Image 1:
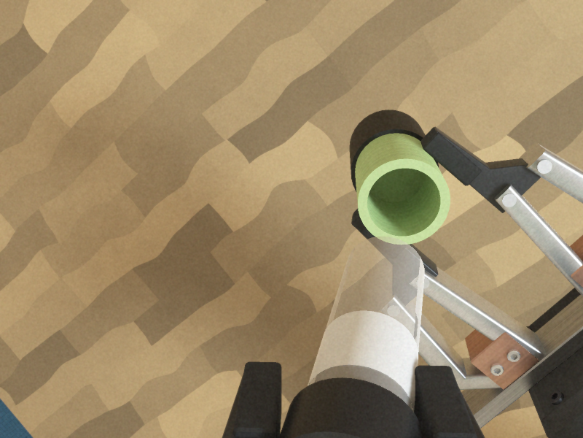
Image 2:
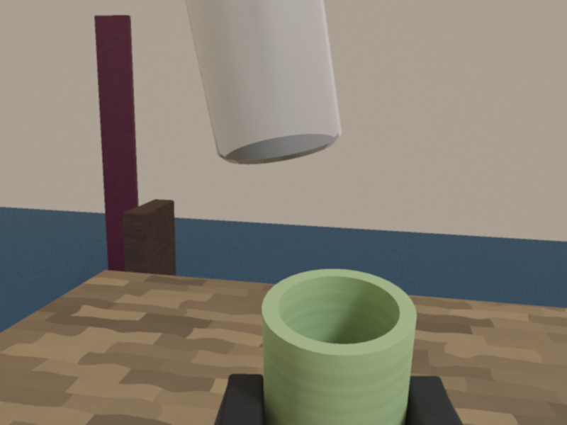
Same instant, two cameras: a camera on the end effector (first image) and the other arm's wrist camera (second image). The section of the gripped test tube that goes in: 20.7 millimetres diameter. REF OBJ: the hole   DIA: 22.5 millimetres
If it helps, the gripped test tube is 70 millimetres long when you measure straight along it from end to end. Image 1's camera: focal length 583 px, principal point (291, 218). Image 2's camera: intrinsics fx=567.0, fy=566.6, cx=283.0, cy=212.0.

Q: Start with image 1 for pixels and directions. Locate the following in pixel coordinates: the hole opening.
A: (403, 203)
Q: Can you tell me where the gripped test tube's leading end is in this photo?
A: (385, 268)
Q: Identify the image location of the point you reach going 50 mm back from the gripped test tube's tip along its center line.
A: (359, 401)
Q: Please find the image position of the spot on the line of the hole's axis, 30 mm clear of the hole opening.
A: (415, 243)
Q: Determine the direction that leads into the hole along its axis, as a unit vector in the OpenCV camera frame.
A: [0.08, -0.37, 0.92]
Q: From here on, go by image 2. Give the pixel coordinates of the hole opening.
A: (338, 306)
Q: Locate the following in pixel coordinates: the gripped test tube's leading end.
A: (280, 148)
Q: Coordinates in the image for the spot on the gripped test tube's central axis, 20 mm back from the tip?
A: (258, 22)
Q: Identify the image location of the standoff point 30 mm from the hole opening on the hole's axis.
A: (344, 151)
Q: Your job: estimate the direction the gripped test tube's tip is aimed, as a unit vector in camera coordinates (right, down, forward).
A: [0.17, 0.93, 0.32]
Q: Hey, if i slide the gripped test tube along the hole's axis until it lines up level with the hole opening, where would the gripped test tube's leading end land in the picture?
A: (281, 303)
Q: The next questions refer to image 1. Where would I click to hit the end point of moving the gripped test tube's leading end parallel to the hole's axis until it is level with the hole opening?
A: (378, 225)
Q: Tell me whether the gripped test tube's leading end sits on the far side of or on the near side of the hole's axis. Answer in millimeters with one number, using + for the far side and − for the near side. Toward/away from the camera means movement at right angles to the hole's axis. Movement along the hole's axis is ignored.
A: 5.5
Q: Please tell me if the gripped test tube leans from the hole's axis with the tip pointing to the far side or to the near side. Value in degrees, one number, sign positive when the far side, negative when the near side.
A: -2
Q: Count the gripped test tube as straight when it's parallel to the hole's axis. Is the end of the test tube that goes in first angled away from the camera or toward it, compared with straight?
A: toward
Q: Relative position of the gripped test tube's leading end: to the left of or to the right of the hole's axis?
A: left
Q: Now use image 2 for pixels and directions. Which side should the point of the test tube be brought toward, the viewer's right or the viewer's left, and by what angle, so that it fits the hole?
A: The viewer's left, 10°
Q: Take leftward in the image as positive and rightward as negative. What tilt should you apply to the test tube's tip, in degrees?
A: 10°
